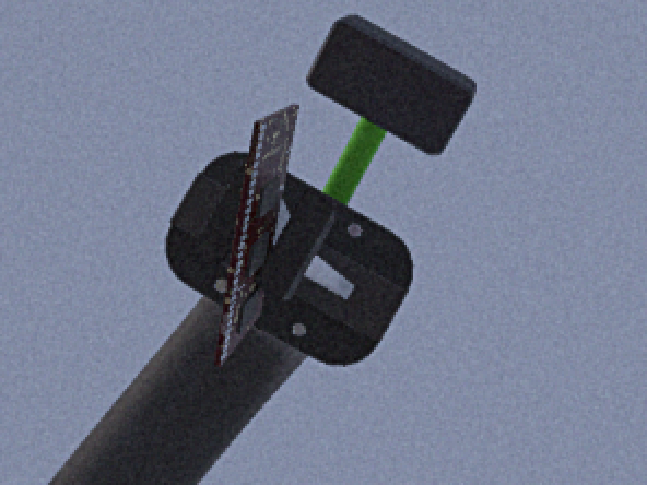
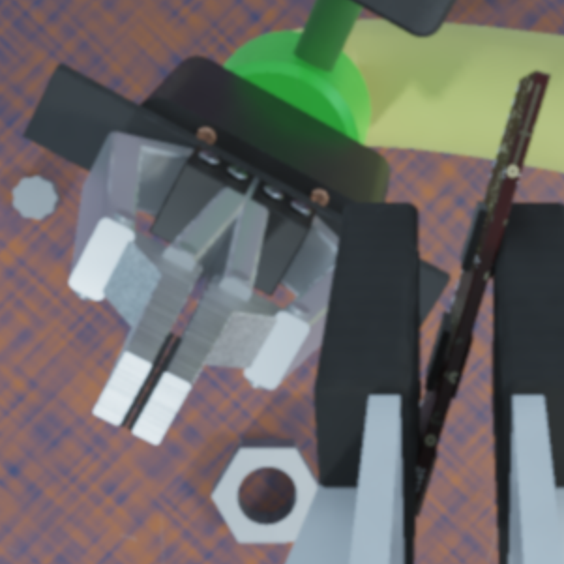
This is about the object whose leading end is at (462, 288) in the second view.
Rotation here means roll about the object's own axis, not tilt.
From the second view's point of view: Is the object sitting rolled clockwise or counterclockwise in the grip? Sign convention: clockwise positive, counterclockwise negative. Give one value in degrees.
17
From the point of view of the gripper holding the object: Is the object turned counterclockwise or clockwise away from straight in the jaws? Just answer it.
Clockwise
